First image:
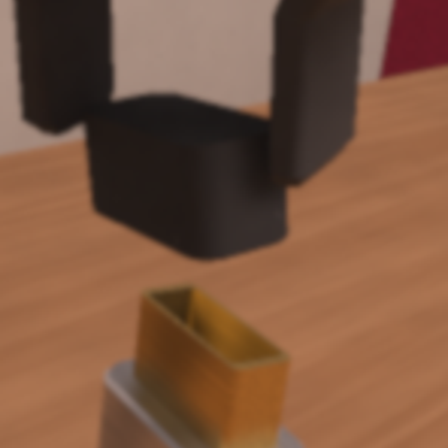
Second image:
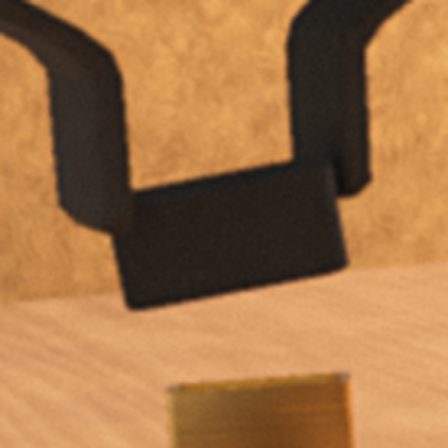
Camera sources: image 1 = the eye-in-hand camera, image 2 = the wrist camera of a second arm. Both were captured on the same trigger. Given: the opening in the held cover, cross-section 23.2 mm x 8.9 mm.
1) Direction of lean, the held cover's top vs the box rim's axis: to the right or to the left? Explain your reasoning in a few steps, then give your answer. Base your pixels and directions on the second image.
Leading end at (238, 282)
10 mm back along its center line: (222, 201)
If it were straight, that would be at (232, 199)
The difference has a component of 10.7 px to the left
At about 8.41 px/mm, that's 10.7 / 8.41 = 1.3 mm
Its top leans asin(1.3 / 10) = 7° that way, so its leading end points to the right
Answer: Left

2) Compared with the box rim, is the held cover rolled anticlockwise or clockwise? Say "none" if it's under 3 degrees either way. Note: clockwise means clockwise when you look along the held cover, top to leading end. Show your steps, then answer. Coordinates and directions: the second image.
Across its leading end, its midline runs from (127, 303) to (349, 260)
Matched to the box rim, that would run from (127, 303) to (349, 260)
So it's rolled about 0°
Answer: none

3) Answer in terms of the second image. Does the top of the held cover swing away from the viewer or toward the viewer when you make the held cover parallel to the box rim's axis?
Away

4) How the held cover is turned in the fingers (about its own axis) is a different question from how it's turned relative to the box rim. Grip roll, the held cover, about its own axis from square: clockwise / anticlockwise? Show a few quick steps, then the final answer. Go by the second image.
Across its leading end, its midline runs from (127, 303) to (349, 260)
Square in the fingers, that would run from (136, 313) to (334, 252)
So it's rolled about 28° clockwise
Answer: Clockwise

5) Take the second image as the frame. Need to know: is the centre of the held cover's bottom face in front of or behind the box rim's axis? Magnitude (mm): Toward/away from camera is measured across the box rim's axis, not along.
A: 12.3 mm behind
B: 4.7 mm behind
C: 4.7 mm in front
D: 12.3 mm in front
C

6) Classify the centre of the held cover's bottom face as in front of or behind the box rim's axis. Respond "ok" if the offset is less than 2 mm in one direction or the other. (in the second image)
In front

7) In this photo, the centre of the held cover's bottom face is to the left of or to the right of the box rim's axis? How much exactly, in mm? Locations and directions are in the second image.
Left, 1.6 mm

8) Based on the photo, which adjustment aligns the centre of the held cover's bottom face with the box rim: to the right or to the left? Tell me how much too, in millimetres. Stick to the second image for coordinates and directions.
Right, 1.6 mm
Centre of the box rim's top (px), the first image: (212, 323)
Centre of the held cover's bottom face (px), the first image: (184, 222)
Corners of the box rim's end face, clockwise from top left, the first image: (137, 290), (192, 282), (295, 359), (236, 371)
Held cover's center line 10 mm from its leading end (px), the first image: (178, 137)
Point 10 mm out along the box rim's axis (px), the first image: (222, 246)
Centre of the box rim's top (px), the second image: (258, 382)
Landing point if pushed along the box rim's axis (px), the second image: (246, 388)
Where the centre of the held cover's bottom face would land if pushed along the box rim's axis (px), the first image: (173, 323)
